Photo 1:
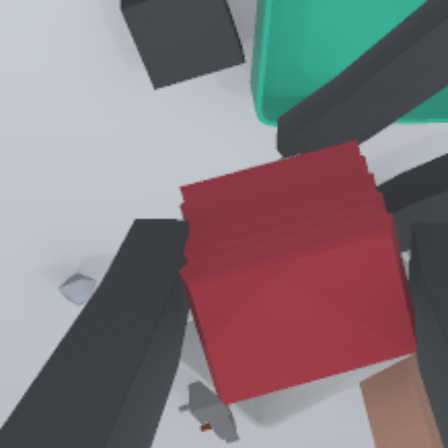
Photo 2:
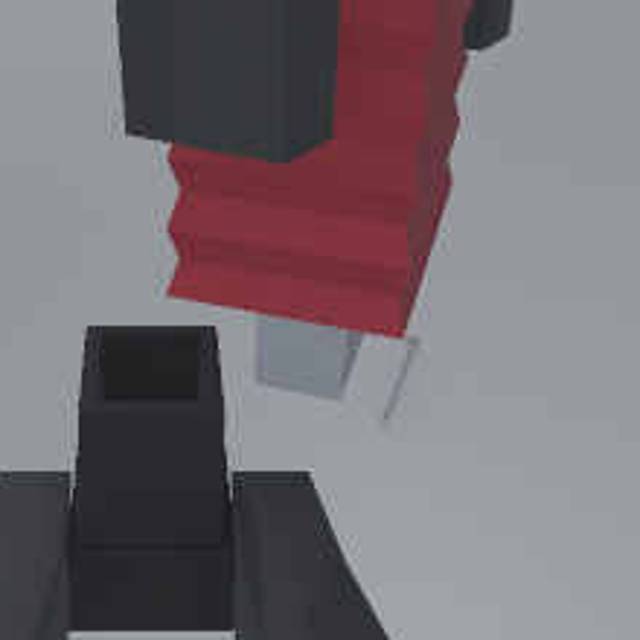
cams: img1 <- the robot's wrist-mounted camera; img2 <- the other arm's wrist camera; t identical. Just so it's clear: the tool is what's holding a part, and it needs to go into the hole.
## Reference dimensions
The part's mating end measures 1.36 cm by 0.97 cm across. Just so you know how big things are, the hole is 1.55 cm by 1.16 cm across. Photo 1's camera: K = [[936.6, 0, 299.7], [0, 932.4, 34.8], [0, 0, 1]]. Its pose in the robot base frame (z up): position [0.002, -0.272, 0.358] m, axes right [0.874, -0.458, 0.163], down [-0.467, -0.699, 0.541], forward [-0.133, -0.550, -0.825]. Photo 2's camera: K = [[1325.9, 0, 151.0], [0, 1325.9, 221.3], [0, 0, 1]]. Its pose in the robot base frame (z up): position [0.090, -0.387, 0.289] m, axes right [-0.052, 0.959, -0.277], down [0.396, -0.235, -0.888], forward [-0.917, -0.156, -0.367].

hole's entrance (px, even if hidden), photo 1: (317, 245)
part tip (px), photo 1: (275, 182)
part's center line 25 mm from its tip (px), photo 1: (288, 240)
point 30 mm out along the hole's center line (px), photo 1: (325, 334)
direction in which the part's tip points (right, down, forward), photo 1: [-0.12, -0.27, 0.96]
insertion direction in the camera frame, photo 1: [-0.03, -0.33, 0.94]
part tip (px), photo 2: (311, 360)
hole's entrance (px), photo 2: (151, 364)
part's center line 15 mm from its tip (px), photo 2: (319, 245)
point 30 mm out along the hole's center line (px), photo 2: (151, 115)
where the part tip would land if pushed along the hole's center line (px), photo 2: (310, 369)
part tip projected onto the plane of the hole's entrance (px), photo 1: (275, 179)
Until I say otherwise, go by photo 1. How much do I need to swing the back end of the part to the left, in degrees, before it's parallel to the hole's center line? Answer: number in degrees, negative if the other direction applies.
5
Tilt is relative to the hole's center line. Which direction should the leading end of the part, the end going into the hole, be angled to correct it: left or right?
right
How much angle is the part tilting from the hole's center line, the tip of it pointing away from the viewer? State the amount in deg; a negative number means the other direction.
3
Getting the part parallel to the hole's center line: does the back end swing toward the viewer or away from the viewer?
away
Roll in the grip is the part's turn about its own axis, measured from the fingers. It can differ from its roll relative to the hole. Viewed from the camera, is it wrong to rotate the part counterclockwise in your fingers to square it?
Yes
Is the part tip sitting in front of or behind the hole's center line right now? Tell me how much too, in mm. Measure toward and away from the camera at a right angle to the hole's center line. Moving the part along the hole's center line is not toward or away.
16.2 mm in front
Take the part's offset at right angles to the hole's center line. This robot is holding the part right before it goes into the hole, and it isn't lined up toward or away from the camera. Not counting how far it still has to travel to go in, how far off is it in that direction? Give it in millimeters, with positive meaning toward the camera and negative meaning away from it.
+16.2 mm
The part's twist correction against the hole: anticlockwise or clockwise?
The twist correction is anticlockwise.
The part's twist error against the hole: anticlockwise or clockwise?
The twist error is clockwise.
